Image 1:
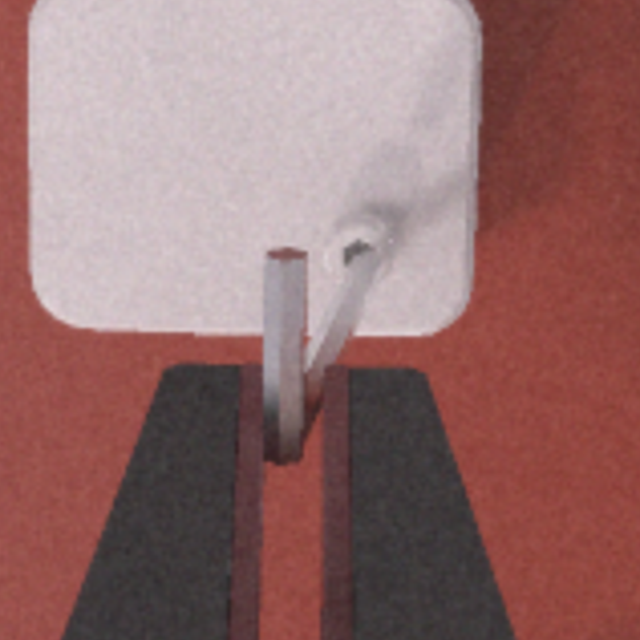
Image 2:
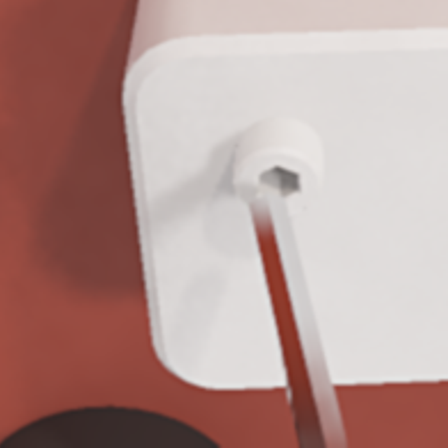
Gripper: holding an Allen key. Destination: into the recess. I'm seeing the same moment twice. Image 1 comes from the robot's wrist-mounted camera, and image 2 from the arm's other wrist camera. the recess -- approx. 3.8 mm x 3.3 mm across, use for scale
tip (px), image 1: x=368, y=264
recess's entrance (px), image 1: x=359, y=256
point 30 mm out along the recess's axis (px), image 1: x=371, y=364
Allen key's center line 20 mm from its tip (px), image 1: x=336, y=331
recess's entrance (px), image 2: x=278, y=185
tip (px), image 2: x=266, y=207
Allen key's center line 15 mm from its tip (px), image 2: x=299, y=345
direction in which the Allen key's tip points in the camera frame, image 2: [-0.24, -0.50, 0.83]
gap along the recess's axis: 3 mm
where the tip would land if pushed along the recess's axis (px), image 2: x=267, y=185
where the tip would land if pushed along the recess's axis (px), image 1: x=367, y=256

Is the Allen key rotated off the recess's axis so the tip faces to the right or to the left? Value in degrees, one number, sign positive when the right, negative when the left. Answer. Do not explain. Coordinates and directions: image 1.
+11

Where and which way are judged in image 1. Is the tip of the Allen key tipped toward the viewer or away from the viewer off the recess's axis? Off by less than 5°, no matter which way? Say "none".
none

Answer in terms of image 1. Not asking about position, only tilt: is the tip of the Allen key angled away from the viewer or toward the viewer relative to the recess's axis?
away
